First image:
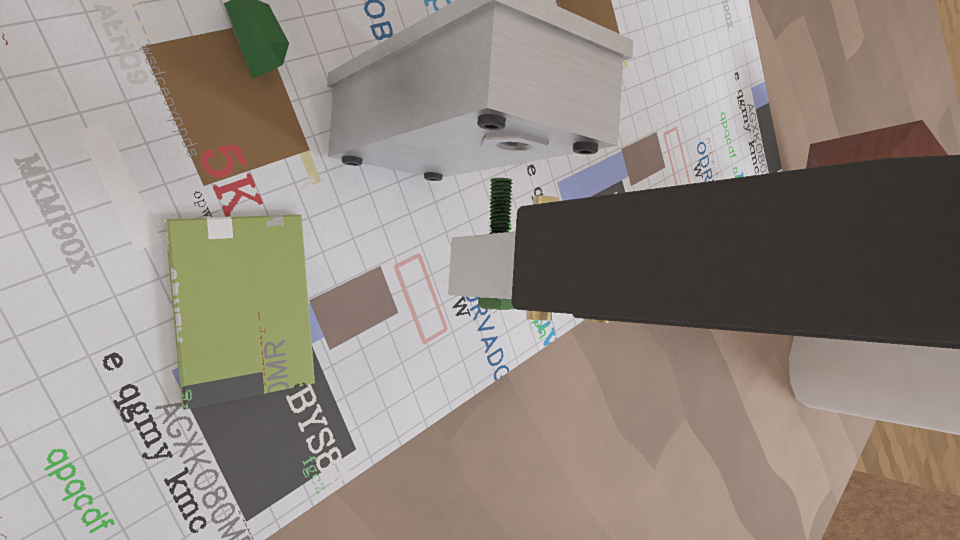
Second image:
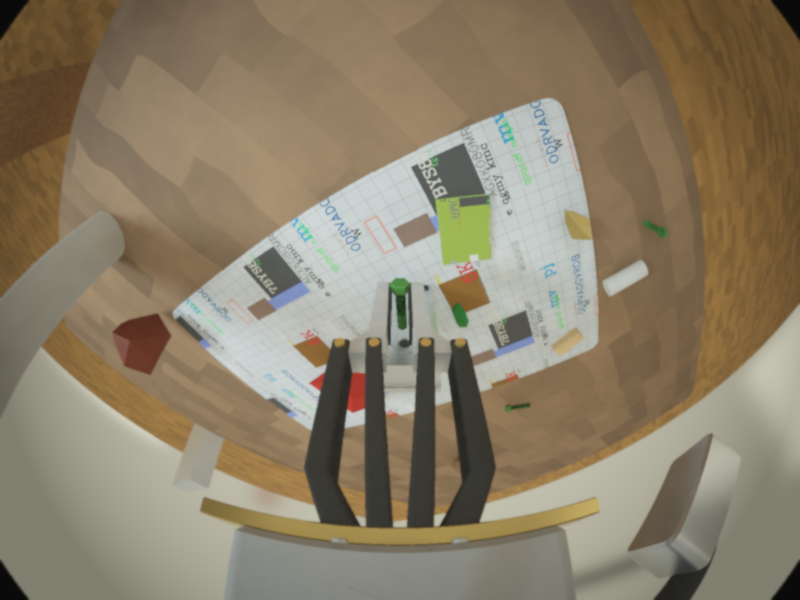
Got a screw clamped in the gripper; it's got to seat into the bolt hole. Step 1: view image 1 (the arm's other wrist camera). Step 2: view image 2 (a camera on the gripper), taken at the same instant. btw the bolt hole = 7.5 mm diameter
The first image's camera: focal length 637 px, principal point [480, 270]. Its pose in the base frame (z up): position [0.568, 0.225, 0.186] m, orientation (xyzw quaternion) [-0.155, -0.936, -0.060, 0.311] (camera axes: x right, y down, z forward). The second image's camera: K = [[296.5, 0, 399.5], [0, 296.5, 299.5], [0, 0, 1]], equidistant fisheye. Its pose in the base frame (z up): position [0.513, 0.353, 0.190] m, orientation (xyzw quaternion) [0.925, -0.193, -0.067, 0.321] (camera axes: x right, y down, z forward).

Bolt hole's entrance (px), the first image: [513, 146]
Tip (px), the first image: [501, 179]
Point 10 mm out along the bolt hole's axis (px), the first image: [511, 186]
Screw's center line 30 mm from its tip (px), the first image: [497, 296]
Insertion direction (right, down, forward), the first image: [0.07, -1.00, 0.03]
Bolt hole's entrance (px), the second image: [404, 342]
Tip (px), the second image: [402, 326]
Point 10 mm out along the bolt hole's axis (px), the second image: [404, 330]
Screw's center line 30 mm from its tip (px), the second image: [399, 286]
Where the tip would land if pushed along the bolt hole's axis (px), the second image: [402, 335]
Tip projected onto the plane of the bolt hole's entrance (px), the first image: [503, 150]
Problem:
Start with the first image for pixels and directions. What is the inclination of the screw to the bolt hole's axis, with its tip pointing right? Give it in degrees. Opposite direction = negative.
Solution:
-2
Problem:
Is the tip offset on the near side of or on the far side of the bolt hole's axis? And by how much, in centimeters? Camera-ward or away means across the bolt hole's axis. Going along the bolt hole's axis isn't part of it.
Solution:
Far side, 0.5 cm
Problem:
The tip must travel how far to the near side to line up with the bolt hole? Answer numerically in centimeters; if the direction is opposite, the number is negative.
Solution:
0.5
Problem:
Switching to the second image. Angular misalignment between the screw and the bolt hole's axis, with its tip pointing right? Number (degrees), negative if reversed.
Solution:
3
